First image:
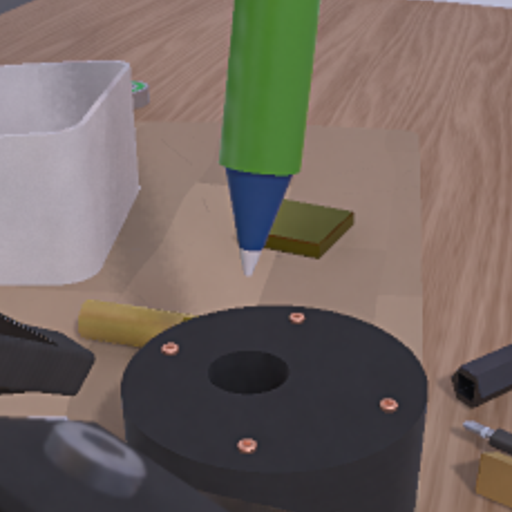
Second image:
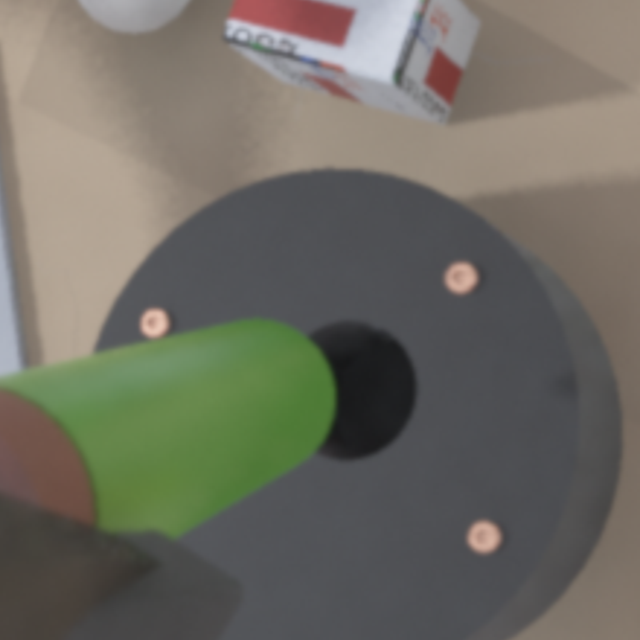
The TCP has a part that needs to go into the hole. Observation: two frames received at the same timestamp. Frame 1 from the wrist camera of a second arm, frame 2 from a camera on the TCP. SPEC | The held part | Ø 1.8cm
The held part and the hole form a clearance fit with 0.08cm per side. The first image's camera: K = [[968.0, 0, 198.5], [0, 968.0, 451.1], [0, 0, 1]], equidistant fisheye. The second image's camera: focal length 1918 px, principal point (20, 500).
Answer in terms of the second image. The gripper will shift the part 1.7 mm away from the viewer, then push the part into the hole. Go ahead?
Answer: Not yet. Tilt the part's tail end 7.6° toward the top of the picture and 9.3° away from the viewer, pivoting on its leading end. Then make that move, and guide it straight in.
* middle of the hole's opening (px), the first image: (248, 371)
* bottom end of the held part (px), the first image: (247, 274)
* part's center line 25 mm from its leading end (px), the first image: (259, 166)
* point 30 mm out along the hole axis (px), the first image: (245, 256)
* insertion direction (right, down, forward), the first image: [0.04, 0.80, 0.60]
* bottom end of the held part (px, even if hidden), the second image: (300, 380)
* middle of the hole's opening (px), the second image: (347, 390)
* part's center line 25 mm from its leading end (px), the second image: (256, 397)
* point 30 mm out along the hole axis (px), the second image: (275, 370)
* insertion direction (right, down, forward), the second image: [0.45, 0.03, 0.89]
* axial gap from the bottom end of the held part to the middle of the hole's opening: 24.7 mm
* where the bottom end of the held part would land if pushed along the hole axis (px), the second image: (358, 396)
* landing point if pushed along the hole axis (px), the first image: (249, 367)
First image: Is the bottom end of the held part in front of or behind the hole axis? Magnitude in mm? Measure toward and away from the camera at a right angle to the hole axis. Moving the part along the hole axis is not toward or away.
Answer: 1.7 mm behind
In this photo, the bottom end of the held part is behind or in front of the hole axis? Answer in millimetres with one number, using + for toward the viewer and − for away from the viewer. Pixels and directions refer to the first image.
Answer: -1.7
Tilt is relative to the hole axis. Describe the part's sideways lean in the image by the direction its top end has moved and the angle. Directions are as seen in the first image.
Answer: Right, 7.2°
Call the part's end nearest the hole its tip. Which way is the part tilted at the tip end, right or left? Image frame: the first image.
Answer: Left
